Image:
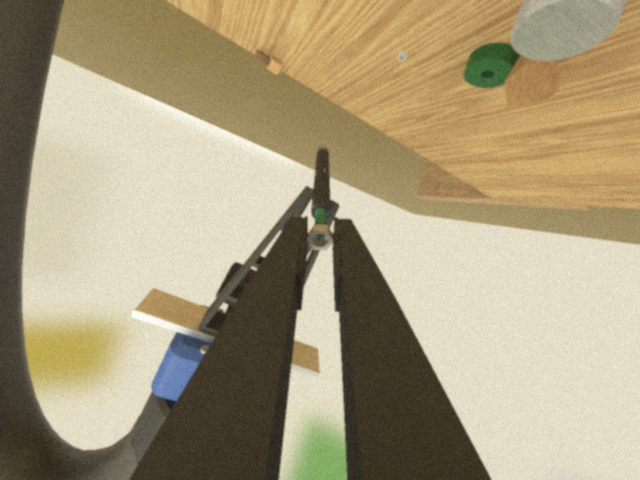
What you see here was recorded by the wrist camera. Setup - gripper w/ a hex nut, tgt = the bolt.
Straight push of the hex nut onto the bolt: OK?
Not yet. Tilt the hex nut's back end 3.2° right, pivoting on its leading end. Then guide it straight on.
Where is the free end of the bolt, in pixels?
[320, 232]
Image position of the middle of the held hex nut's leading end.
[320, 234]
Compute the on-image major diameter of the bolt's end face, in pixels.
13 px
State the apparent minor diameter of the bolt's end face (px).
11 px
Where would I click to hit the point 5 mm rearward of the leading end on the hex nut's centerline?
[319, 240]
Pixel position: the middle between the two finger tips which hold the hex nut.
[320, 232]
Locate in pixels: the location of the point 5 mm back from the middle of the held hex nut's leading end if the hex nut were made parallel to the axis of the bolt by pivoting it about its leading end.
[320, 240]
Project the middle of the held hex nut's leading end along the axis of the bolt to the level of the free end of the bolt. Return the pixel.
[320, 231]
